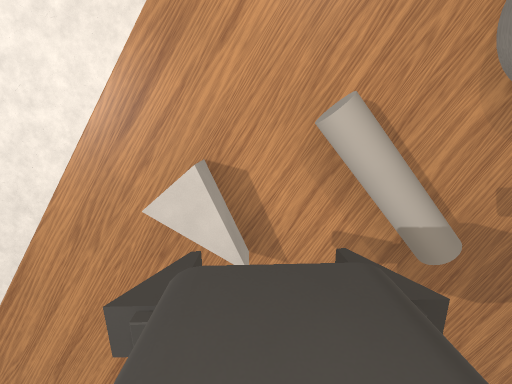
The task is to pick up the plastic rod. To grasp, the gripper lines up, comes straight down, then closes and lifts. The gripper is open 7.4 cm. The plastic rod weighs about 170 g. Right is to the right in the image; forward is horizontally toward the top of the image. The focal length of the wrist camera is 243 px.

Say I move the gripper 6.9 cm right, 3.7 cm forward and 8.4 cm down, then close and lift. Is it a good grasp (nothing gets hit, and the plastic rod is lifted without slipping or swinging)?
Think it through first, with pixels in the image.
Open fingertips: (300, 171) and (386, 170)
Their height above the table: 1.8 cm
Way in: a finger hits the plastic rod at (398, 181).
Answer: No.

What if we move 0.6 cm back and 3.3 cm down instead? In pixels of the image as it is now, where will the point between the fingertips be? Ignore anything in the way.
(265, 244)

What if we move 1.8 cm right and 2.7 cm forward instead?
(303, 215)

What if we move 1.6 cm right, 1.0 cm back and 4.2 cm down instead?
(286, 243)

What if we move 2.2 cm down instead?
(266, 243)

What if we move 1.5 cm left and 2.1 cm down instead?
(243, 243)

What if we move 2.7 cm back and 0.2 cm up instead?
(268, 305)

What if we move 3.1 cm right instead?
(325, 260)

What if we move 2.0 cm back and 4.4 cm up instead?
(275, 365)
